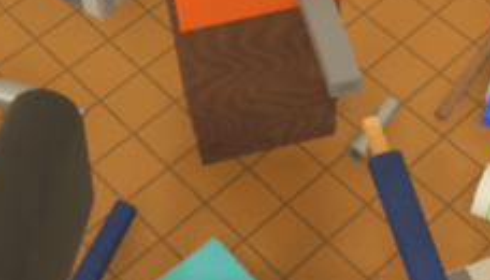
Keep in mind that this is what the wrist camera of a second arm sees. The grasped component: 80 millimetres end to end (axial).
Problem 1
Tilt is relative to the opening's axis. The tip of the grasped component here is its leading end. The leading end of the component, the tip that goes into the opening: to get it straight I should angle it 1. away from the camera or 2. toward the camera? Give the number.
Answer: 1
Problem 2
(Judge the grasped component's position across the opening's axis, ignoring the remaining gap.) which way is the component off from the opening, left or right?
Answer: right
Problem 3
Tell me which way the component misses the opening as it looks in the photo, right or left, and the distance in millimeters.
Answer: Right, 3 millimeters
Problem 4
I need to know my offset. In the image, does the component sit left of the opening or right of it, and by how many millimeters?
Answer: Right of it, 3 mm
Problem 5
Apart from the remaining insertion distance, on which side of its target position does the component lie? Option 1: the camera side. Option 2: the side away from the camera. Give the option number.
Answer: 2
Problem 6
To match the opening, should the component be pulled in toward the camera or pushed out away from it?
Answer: Pulled in
